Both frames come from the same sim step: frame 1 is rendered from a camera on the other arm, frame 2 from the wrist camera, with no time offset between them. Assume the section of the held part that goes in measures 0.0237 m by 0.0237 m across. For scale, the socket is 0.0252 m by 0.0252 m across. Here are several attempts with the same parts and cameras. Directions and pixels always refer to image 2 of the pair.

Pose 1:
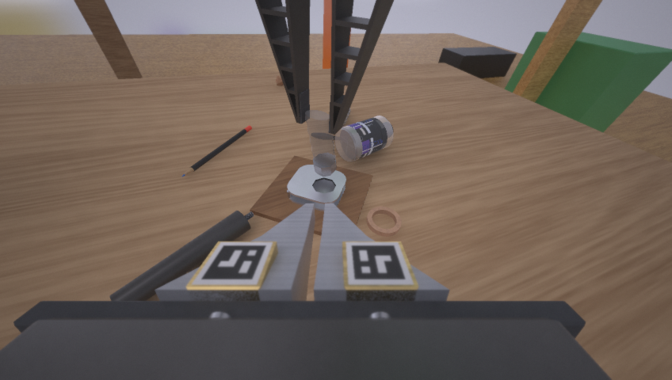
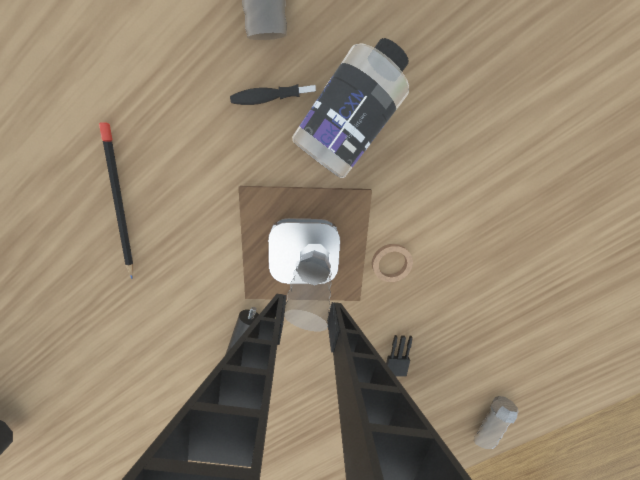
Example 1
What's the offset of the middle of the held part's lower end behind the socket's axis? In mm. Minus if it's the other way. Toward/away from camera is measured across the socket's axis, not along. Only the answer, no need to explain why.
-5
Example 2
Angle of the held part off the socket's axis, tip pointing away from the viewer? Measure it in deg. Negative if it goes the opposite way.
-6
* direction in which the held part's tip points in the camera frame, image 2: [0.10, -0.44, 0.89]

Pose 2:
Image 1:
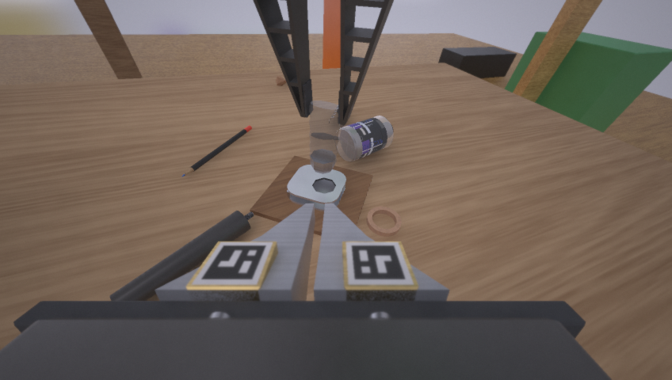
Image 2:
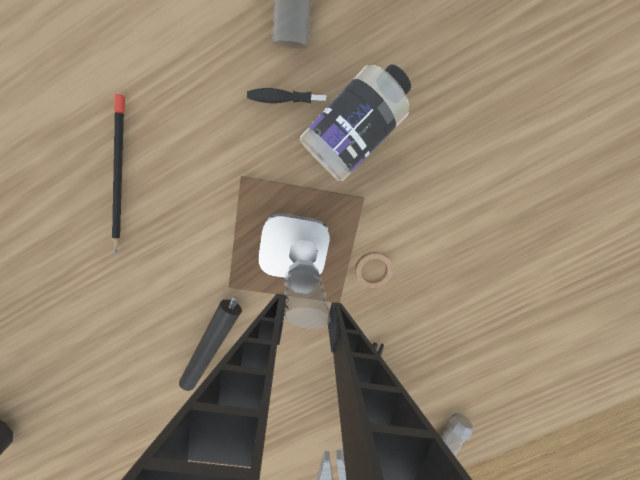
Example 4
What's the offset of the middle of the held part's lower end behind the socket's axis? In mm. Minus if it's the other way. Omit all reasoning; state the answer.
5
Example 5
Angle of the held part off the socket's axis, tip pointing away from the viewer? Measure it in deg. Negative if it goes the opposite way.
-1
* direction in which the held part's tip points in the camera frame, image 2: [-0.06, -0.29, 0.95]

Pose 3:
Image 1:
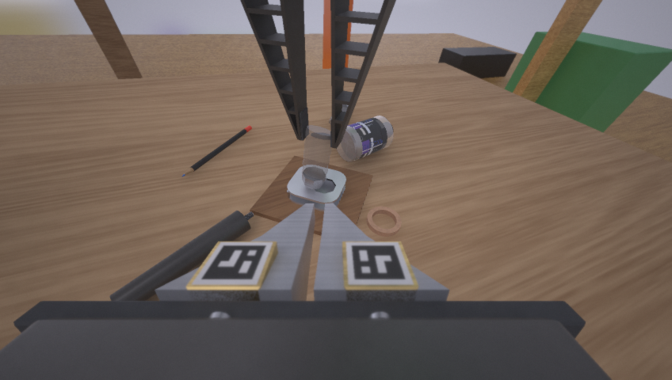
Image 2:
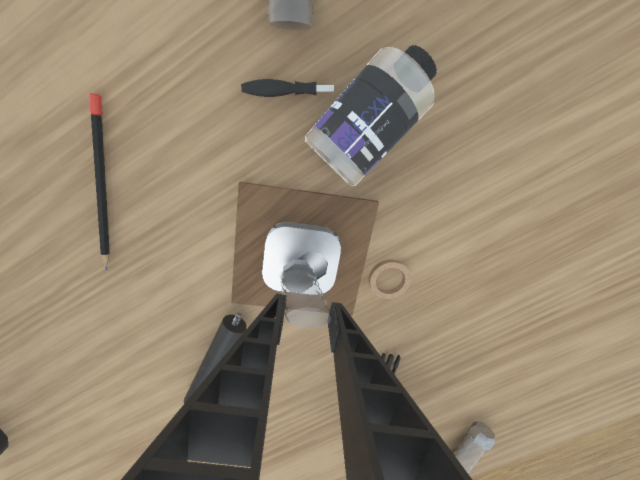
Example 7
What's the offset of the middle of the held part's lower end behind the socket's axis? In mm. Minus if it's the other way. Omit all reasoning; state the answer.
2
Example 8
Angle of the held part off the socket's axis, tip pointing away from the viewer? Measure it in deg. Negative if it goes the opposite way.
2
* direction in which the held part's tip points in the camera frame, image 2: [-0.14, -0.30, 0.94]
